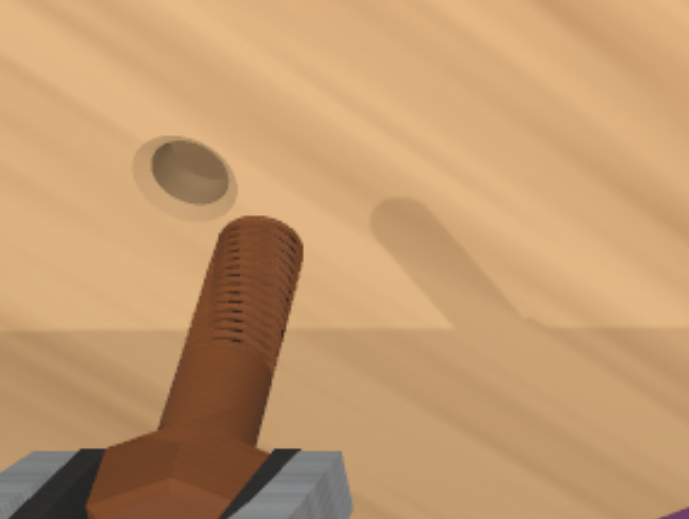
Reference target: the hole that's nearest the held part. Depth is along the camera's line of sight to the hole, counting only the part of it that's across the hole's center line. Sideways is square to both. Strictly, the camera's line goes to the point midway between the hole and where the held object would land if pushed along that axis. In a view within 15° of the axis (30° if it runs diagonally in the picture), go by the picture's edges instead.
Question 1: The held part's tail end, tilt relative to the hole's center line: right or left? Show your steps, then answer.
Tip at (262, 245)
20 mm back along its center line: (207, 436)
If it were straight, that would be at (155, 415)
The difference has a component of 55.6 px right
At about 16.92 px/mm, that's 55.6 / 16.92 = 3.3 mm
Its tail end leans asin(3.3 / 20) = 9° that way, so its tip points left
Final answer: right

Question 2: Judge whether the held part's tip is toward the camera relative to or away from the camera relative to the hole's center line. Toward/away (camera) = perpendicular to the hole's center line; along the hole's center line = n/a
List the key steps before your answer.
Tip at (262, 245), hole at (185, 179)
Gap along the axis ≈ 18.2 mm
Pushed straight in, it lands at (335, 128)
Its miss has a component of 121.7 px toward the camera
Scale that way ≈ 9.68 px/mm
Offset = 121.7 / 9.68 = 12.6 mm
Final answer: toward

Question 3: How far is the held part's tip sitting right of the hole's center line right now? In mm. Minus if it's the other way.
7.3
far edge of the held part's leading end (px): (243, 270)
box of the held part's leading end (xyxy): [219, 213, 303, 275]
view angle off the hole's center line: 38 deg
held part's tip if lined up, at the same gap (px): (94, 301)
